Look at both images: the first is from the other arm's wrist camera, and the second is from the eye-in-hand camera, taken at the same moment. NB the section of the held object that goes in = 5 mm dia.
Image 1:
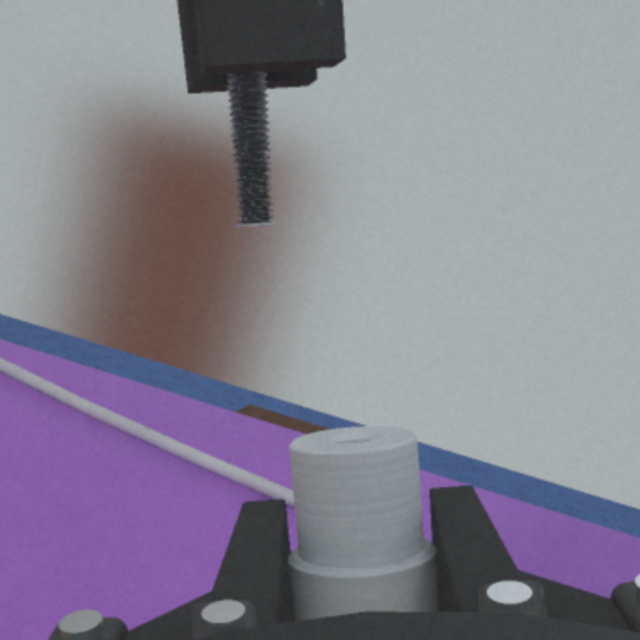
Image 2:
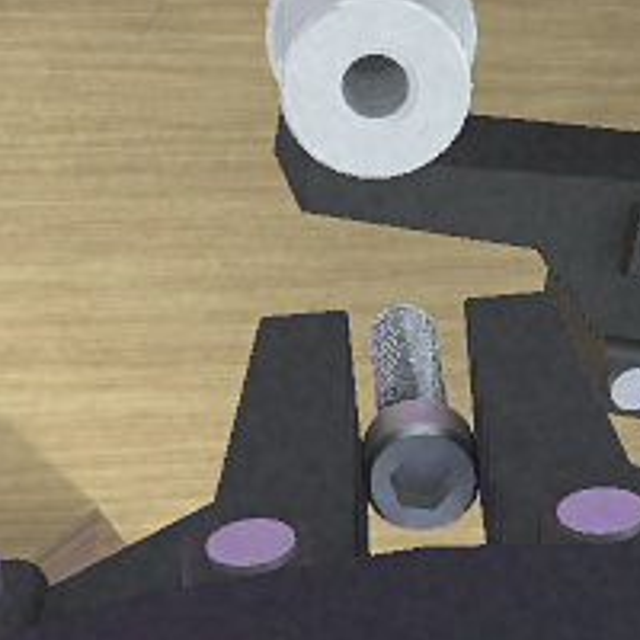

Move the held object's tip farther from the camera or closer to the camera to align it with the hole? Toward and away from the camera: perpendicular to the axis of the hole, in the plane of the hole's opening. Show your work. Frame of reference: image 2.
Image 2: tip at [402, 333], hole at [375, 89]
Image 1: tip at [256, 226], hole at [352, 437]
Let g be the gap along the axis, d the offset away from image 2's camera, and s the offset to the right in image 2
s ≈ 0.5 mm
In image 2 it looks 18.4 mm out along the axis: 0.31 g + 0.95 d = 18.4
In image 1 it looks 26.8 mm out along the axis: 0.98 g - 0.05 d - 0.18 s = 26.8
Solving: g = 28.0 mm, d = 10.2 mm
=> Closer
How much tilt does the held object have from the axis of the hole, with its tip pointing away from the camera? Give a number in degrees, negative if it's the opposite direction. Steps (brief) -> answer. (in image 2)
Tip at [402, 333]
20 mm back along its center line: [418, 452]
If it were straight, that would be at [413, 459]
The difference has a component of 6.2 px closer to the camera
At about 13.46 px/mm, that's 6.2 / 13.46 = 0.5 mm
Its back end leans asin(0.5 / 20) = 1° that way, so its tip points farther from the camera
=> 1
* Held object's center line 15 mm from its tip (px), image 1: [248, 100]
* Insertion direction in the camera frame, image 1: [0.08, 0.98, 0.17]
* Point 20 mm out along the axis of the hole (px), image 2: [381, 170]
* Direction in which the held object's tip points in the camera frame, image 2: [-0.03, -0.31, 0.95]
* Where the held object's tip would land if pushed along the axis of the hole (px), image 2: [390, 199]
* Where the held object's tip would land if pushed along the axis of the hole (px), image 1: [276, 448]
